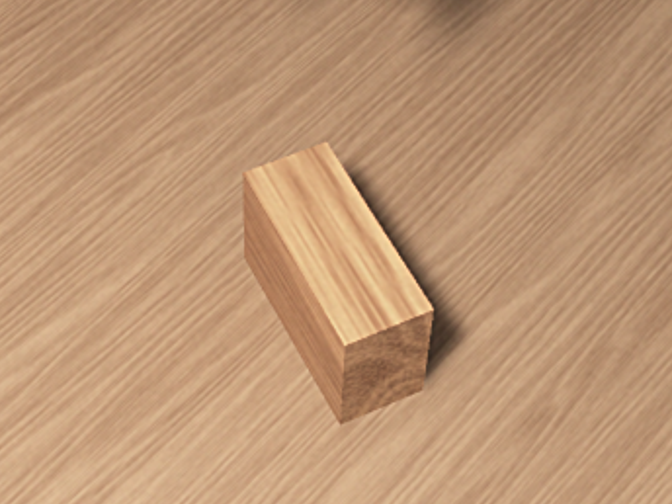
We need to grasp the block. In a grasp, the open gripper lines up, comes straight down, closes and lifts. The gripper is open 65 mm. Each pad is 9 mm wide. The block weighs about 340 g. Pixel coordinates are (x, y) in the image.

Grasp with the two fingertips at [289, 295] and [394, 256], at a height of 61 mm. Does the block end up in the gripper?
Yes
